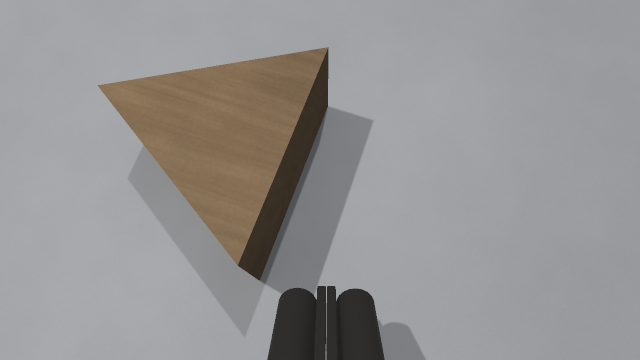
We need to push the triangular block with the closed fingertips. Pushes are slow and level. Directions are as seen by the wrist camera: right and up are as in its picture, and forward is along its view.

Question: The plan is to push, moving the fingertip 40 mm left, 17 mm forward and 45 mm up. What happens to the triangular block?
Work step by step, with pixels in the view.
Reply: The push goes from (326, 307) to (200, 151).
In the view, it goes mostly up.
The center of mass is at (234, 149). Projected to the push's height, it's at (229, 139).
The push's line passes left of the center of mass.
Pushing up, left of the center of mass, turns it clockwise.
Answer: It slides, and turns clockwise by about 55° (seen from above).

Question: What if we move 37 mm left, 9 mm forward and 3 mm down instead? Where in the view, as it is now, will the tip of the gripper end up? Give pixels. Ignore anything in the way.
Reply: (203, 309)

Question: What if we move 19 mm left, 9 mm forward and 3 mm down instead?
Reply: (263, 309)
